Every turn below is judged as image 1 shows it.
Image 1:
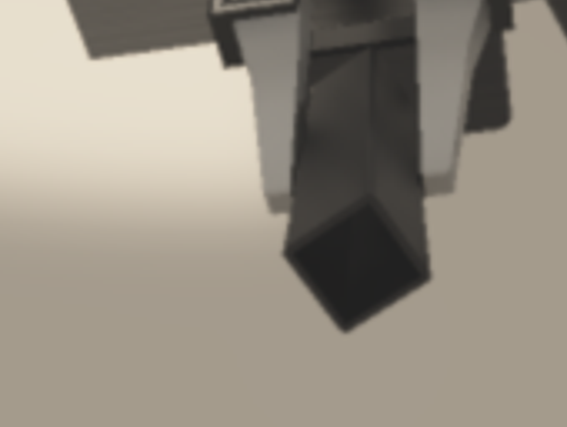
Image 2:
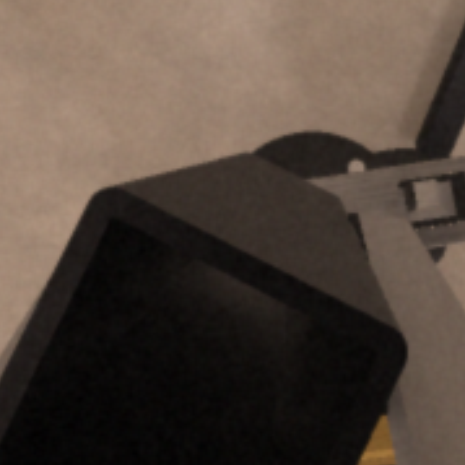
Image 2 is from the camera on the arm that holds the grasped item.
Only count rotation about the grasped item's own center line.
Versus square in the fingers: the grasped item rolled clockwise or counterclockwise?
counterclockwise
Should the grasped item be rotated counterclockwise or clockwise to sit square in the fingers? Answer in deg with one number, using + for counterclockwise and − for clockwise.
-26
